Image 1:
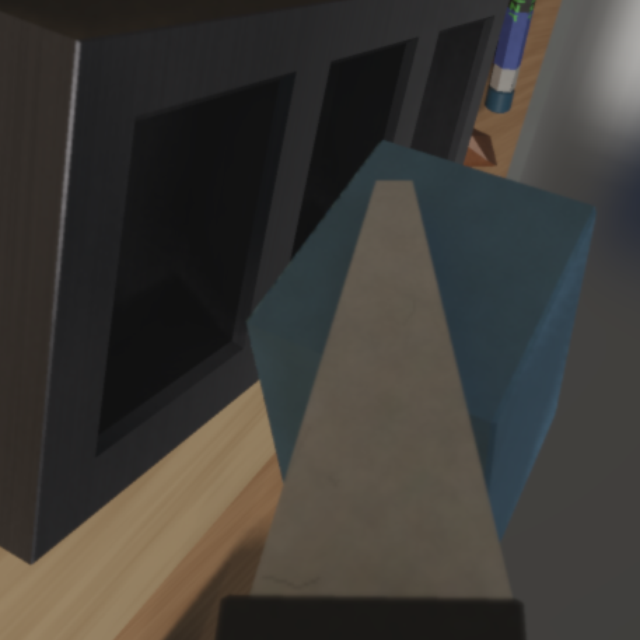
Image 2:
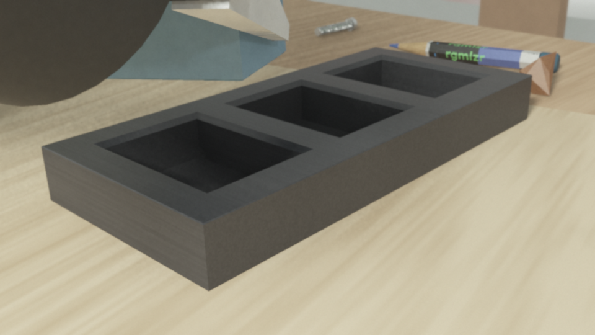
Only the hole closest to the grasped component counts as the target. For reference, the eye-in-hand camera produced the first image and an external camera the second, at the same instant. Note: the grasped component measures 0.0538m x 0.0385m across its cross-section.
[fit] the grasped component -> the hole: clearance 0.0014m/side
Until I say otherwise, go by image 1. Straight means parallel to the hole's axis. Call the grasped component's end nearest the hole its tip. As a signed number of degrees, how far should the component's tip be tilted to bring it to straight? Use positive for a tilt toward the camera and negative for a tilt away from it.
+2°
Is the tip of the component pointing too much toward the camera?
No
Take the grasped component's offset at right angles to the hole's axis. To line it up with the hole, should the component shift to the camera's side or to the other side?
the other side
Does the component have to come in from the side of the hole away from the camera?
No
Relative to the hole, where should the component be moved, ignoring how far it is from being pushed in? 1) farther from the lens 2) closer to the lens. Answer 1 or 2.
1
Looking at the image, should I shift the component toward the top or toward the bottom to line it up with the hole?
Shift it toward the top of the image.
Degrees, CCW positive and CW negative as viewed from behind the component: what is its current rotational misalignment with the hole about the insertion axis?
26°
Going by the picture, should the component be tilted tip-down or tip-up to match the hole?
tip-up
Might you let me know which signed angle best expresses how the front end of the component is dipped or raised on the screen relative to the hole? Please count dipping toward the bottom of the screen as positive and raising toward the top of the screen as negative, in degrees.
+3°
